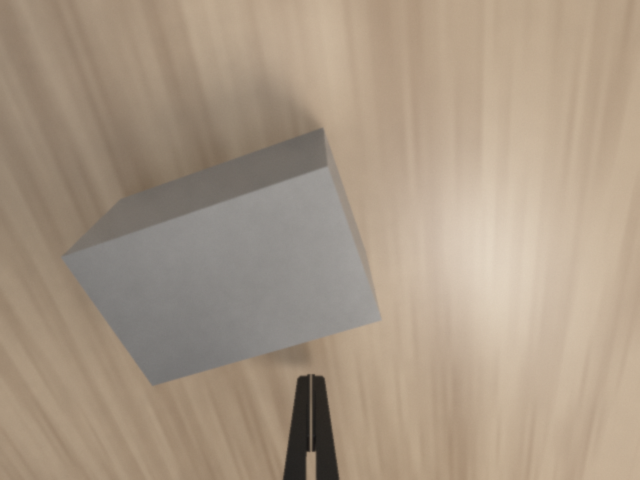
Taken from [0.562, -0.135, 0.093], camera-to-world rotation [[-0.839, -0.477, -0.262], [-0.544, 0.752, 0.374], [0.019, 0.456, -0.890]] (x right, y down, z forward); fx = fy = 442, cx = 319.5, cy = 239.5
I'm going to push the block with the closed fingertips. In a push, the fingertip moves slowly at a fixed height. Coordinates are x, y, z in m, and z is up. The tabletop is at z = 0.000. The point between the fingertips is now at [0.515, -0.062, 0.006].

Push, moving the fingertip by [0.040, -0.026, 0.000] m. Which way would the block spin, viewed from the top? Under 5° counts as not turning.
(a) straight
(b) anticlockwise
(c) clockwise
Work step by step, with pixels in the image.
The push goes from [311, 382] to [219, 234].
In the image, it goes mostly up.
The center of mass is at [239, 254]. Projected to the push's height, it's at [244, 238].
The push's line passes left of the center of mass.
Pushing up, left of the center of mass, turns it clockwise.
Answer: c

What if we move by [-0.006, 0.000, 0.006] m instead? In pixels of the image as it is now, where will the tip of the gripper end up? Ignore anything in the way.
[332, 408]

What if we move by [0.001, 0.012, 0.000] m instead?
[283, 407]

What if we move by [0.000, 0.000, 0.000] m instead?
[311, 383]

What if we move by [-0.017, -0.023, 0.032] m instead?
[453, 468]
